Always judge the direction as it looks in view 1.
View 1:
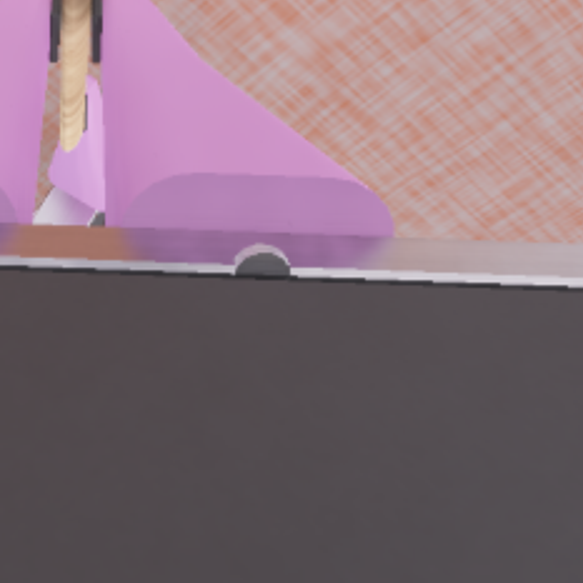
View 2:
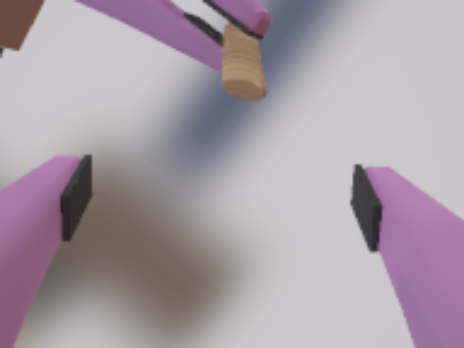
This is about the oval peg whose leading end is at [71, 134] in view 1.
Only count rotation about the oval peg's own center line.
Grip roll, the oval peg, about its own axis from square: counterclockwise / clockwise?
clockwise
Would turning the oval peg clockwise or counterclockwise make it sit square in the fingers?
counterclockwise
